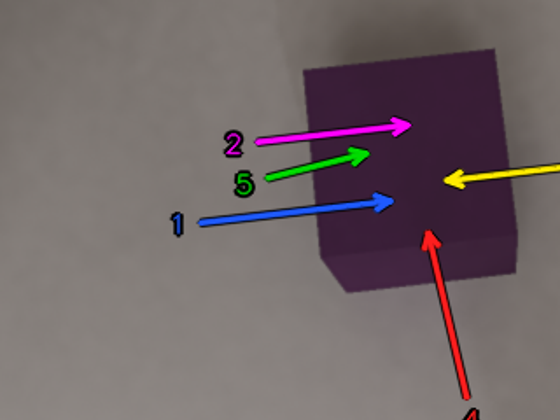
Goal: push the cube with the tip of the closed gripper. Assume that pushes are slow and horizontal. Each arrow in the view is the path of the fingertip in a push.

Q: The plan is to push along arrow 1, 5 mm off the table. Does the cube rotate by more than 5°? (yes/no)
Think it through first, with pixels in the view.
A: The push goes from (201, 222) to (390, 201).
In the view, it goes mostly right.
The center of mass is at (416, 178). Projected to the push's height, it's at (421, 197).
The push's line passes through the center of mass.
Pushing right, through the center of mass, slides it with almost no turn.
Answer: no
